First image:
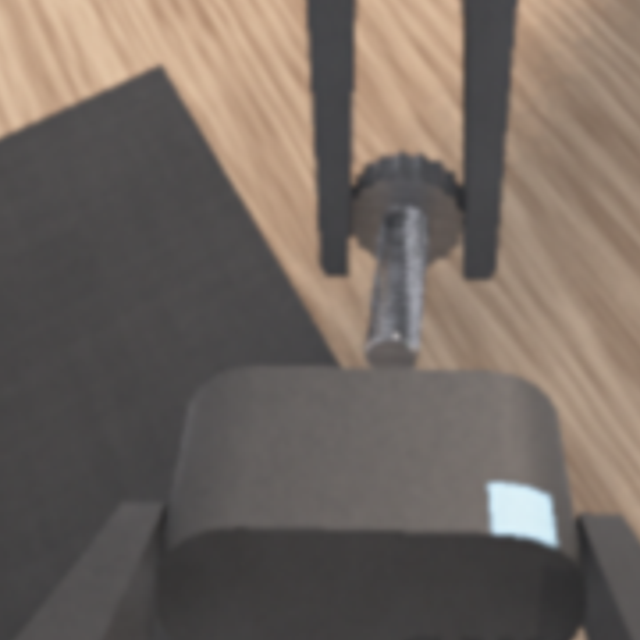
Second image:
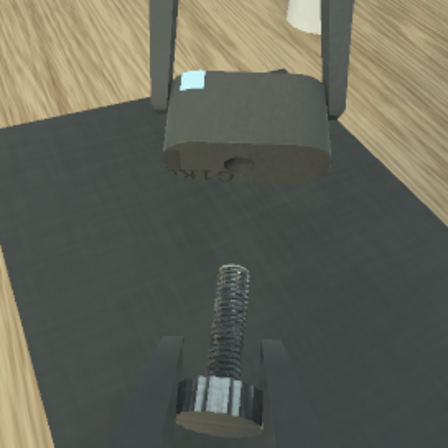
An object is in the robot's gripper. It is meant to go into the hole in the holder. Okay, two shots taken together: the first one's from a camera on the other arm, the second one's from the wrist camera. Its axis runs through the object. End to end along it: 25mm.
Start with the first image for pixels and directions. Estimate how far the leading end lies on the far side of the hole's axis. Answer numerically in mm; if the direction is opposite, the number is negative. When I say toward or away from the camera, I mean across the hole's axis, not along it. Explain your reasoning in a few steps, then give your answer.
The first image: leading end at (391, 357), hole at (388, 441)
The second image: leading end at (234, 271), hole at (239, 165)
Let g be the gap along the axis, d the offset away from the first image's camera, and s the offset to the right in the first image
s ≈ 0.3 mm
In the first image it looks 8.2 mm out along the axis: 0.72 g - 0.7 d = 8.2
In the second image it looks 19.6 mm out along the axis: 0.88 g + 0.48 d - 0.02 s = 19.6
Solving: g = 18.4 mm, d = 7.2 mm
Final answer: +7.2

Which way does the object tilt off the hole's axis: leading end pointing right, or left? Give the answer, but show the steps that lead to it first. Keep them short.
Leading end at (391, 357)
20 mm back along its center line: (405, 226)
If it were straight, that would be at (391, 239)
The difference has a component of 14.0 px right
At about 8.3 px/mm, that's 14.0 / 8.3 = 1.7 mm
Its rear end leans asin(1.7 / 20) = 5° that way, so its leading end points left
Final answer: left

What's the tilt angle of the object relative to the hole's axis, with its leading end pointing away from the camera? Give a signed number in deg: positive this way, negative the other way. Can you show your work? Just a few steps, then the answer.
Leading end at (391, 357)
20 mm back along its center line: (405, 226)
If it were straight, that would be at (391, 239)
The difference has a component of 13.6 px closer to the camera
At about 6.83 px/mm, that's 13.6 / 6.83 = 2.0 mm
Its rear end leans asin(2.0 / 20) = 6° that way, so its leading end points farther from the camera
Final answer: +6

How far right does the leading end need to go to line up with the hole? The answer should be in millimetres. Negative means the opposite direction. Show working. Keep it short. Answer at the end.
Leading end at (391, 357), hole at (388, 441)
Gap along the axis ≈ 18.5 mm
Pushed straight in, it lands at (391, 500)
Its miss has a component of 3.1 px right
Scale that way ≈ 10.94 px/mm
Offset = 3.1 / 10.94 = 0.3 mm
Final answer: -0.3

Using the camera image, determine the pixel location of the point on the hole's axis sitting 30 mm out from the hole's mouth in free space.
(388, 233)

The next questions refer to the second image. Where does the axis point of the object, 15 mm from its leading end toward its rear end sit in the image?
(225, 356)

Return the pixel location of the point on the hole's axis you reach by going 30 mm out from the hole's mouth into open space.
(236, 326)

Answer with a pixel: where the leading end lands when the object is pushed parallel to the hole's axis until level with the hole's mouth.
(236, 182)
